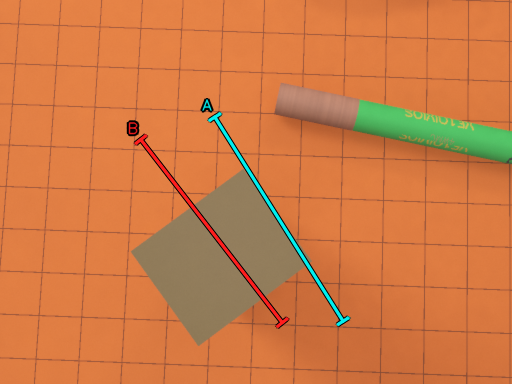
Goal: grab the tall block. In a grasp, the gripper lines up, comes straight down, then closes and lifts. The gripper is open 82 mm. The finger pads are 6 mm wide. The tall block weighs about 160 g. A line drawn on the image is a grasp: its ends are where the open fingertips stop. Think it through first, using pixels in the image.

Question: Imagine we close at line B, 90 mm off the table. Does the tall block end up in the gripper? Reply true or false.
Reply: Open fingertips: (140, 139) and (282, 322)
Way in: clear.
The fingers overlap it by 31 mm from their tips.
Width at the pads: 37 mm
Once gripped, the pads press on it head-on.
Weight: about 160 g
Center of mass: (230, 253), 3 mm horizontally from the middle of where it's gripped
The pads can hold that.
Answer: true
